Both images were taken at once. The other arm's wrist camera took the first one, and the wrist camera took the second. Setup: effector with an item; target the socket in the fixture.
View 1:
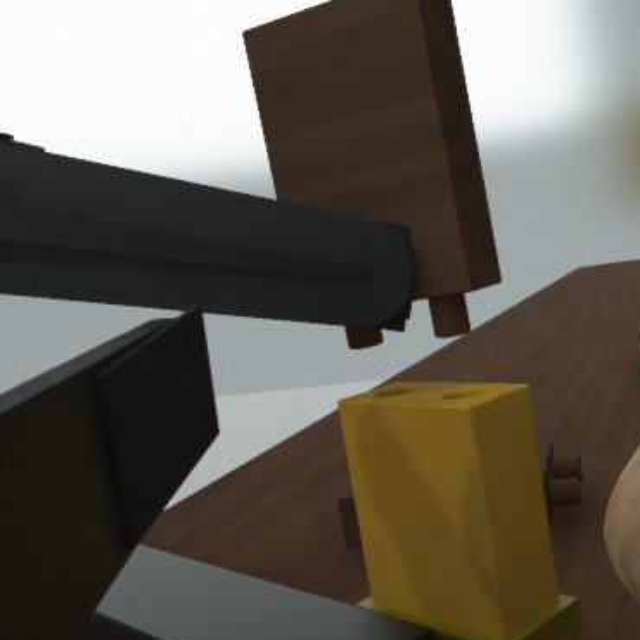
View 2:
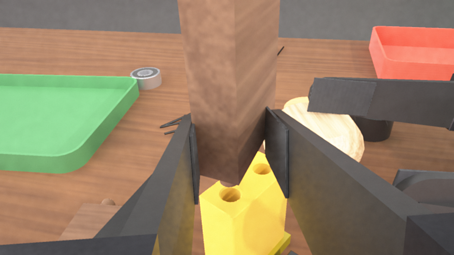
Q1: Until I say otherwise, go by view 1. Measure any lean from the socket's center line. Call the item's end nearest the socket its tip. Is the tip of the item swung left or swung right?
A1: It's swung right.
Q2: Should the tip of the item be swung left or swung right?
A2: It should be swung left.
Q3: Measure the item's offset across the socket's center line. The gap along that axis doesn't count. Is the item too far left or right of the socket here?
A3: left
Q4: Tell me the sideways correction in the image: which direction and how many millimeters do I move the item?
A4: Right, 2.6 mm
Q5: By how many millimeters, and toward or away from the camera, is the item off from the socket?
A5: 3.4 mm away from the camera.
